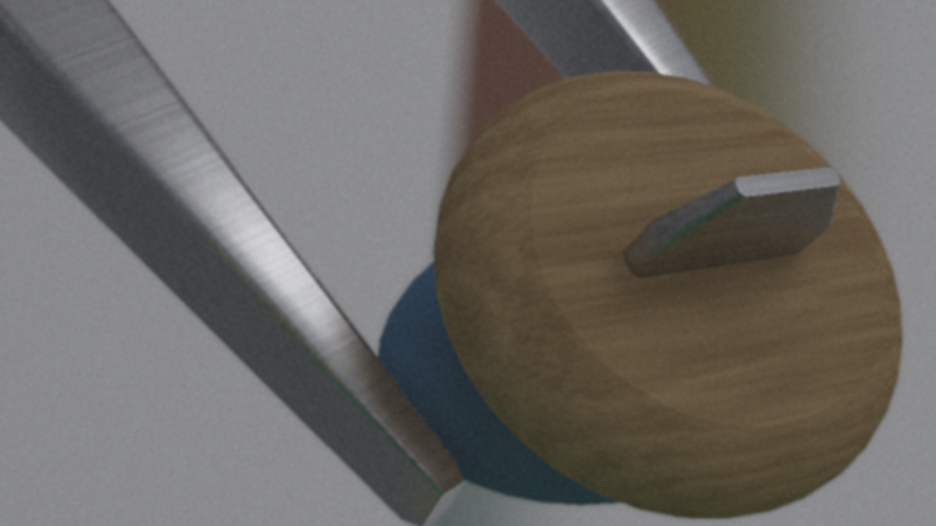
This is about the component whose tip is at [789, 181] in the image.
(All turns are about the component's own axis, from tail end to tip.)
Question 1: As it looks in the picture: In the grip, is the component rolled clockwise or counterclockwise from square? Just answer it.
Clockwise
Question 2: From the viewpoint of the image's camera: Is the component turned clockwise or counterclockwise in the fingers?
Clockwise
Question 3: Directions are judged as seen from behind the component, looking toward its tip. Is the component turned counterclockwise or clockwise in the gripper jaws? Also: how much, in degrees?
Counterclockwise, 18 degrees
